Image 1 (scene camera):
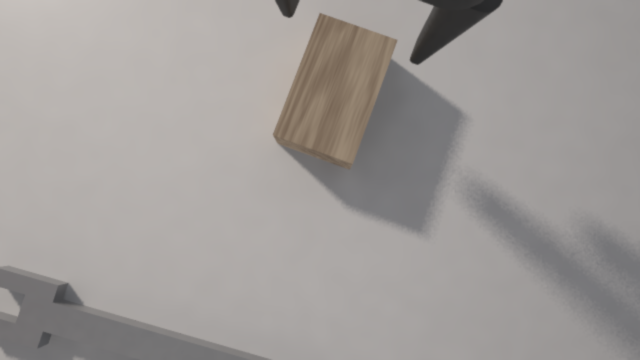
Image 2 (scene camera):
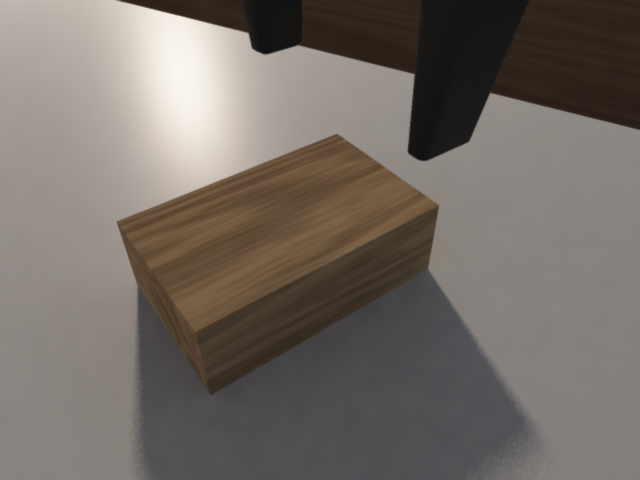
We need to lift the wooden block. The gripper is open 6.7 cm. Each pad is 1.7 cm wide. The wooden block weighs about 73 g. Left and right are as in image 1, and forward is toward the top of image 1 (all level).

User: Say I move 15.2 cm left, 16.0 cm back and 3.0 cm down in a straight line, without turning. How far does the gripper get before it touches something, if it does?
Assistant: All the way
